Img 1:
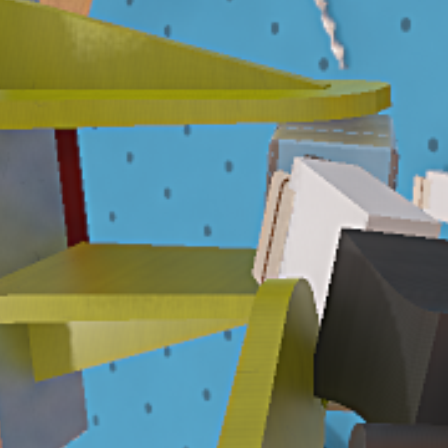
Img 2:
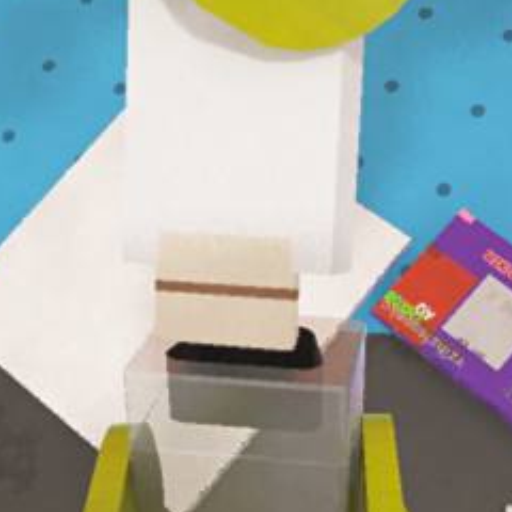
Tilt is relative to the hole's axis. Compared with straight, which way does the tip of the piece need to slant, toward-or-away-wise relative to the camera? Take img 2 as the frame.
Away from the camera
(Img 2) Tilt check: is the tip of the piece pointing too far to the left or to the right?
left
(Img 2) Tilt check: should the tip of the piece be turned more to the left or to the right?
right
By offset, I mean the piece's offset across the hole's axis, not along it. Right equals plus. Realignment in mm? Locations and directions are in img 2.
1.5 mm
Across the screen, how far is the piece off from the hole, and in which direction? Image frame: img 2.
1.5 mm to the left
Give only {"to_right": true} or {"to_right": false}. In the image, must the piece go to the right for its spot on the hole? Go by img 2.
{"to_right": true}
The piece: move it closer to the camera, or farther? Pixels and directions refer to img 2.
Farther
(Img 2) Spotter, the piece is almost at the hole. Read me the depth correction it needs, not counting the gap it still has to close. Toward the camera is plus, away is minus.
-4.0 mm
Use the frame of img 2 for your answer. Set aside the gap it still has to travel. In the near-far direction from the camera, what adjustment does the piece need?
Move it farther from the camera.
